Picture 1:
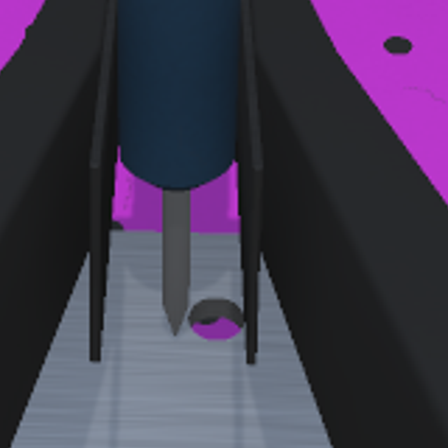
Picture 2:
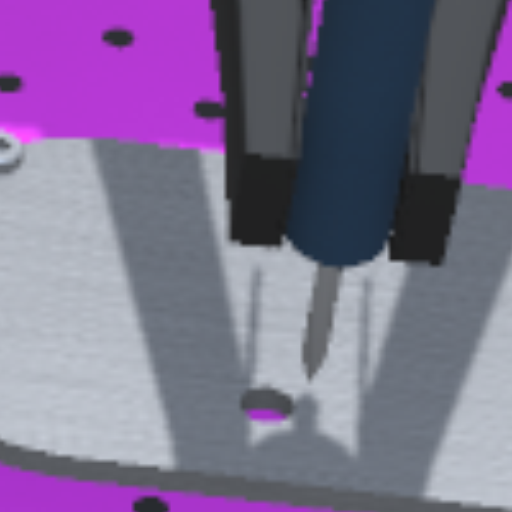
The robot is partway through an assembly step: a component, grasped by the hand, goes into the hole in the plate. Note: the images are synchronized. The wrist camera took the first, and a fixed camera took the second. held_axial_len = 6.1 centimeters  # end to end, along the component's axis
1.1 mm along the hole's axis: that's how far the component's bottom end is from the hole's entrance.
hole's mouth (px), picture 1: (216, 318)
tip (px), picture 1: (175, 334)
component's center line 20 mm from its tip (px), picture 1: (177, 153)
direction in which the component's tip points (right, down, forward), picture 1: [-0.01, 0.84, 0.54]
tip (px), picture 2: (309, 380)
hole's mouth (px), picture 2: (267, 405)
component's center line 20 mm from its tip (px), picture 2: (336, 230)
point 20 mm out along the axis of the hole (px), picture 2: (294, 235)
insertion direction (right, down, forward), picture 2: [-0.17, 0.87, 0.47]
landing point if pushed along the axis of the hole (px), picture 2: (307, 389)
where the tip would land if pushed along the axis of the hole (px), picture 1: (175, 342)

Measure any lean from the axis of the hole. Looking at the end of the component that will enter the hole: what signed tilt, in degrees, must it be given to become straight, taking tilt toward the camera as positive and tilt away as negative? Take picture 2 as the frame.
8°

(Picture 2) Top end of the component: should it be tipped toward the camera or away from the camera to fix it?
away

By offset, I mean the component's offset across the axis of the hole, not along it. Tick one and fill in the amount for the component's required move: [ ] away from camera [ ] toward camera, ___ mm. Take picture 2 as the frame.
Toward camera, 3.1 mm

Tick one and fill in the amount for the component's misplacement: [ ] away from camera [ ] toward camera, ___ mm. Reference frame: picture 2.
Away from camera, 3.1 mm

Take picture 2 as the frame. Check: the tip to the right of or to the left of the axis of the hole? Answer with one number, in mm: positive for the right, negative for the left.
3.5

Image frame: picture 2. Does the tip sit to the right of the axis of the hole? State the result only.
yes
